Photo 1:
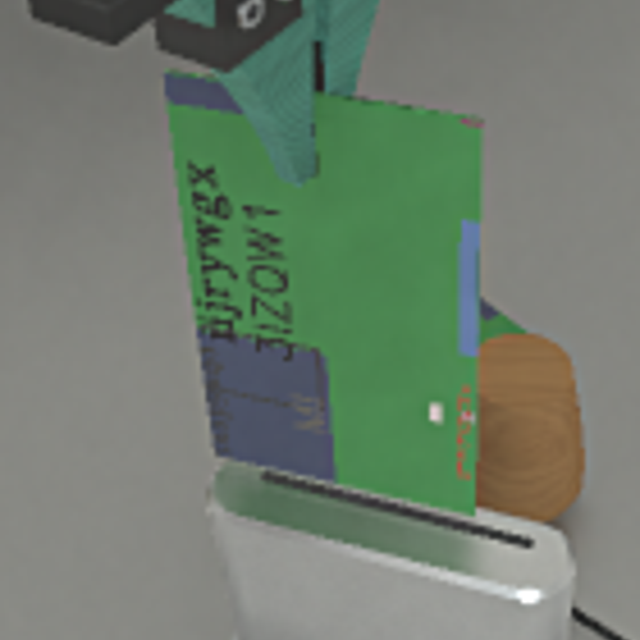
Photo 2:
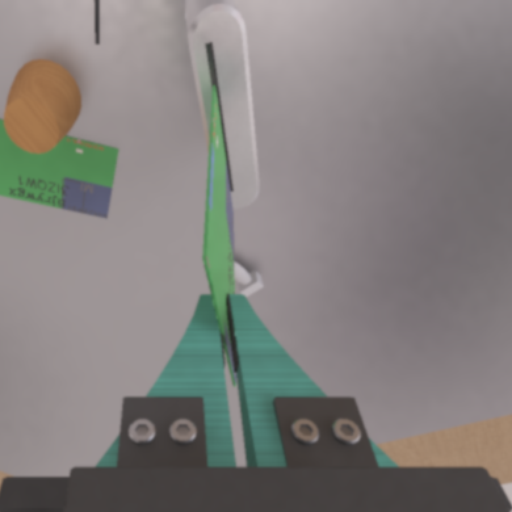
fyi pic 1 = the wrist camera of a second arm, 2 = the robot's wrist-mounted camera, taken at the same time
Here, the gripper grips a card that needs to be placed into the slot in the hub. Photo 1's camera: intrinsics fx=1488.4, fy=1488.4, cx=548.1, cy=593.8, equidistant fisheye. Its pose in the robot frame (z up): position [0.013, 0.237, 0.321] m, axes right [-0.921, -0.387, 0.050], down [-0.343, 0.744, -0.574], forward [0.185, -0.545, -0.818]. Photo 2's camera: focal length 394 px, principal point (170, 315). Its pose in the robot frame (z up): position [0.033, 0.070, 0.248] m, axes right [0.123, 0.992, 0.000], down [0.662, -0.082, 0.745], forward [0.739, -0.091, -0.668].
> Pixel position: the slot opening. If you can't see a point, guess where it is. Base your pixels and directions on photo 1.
(394, 508)
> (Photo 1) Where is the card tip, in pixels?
(341, 484)
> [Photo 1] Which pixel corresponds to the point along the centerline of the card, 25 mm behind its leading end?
(334, 386)
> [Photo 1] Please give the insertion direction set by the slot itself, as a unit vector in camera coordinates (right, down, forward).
[-0.05, 0.57, 0.82]
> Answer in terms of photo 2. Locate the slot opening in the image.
(221, 127)
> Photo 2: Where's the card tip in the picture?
(224, 158)
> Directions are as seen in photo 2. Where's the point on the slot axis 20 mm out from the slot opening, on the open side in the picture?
(226, 152)
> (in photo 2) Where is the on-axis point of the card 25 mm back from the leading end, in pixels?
(224, 195)
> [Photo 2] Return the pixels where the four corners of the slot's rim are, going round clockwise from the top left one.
(205, 43), (212, 41), (233, 191), (228, 192)
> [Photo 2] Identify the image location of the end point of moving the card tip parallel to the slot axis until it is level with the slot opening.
(223, 154)
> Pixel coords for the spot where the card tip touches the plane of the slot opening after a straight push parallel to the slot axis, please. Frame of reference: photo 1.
(342, 493)
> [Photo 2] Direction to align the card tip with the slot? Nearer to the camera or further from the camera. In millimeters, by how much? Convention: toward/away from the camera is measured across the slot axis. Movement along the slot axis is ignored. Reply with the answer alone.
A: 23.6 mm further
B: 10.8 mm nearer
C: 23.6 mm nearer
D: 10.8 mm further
B
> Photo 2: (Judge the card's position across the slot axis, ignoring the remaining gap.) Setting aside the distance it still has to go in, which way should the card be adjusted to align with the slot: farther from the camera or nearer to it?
Nearer
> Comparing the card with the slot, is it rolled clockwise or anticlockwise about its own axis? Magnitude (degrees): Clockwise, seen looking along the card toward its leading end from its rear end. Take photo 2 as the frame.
0°
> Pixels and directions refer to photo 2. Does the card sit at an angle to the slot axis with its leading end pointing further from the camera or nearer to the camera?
nearer
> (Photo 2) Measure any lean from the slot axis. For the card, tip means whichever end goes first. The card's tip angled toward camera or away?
toward
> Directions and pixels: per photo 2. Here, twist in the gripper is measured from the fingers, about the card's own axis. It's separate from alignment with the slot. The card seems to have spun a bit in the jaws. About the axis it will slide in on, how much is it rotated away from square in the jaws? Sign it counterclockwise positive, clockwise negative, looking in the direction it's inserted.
14°
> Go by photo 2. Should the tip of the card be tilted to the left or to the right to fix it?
The tip should be tilted to the left.
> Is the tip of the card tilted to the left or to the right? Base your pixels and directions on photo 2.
The tip is tilted to the right.
